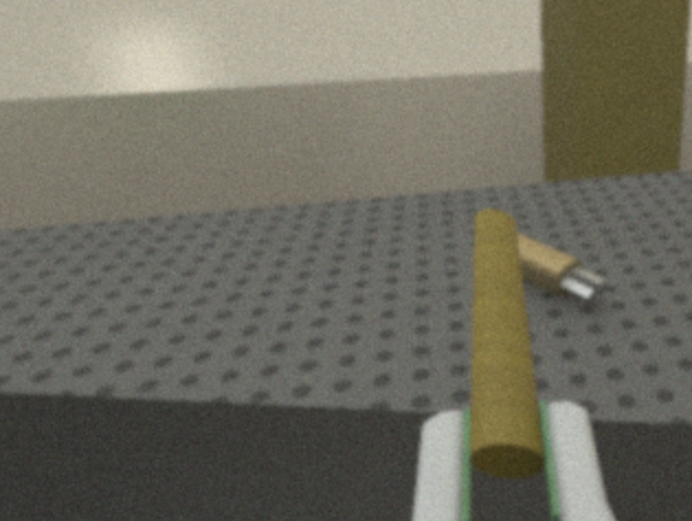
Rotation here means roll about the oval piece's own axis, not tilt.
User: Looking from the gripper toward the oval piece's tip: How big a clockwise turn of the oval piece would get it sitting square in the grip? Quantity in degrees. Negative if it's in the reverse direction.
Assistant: -17.6
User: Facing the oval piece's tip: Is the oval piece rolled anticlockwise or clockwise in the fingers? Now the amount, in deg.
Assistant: anticlockwise, 17.6°
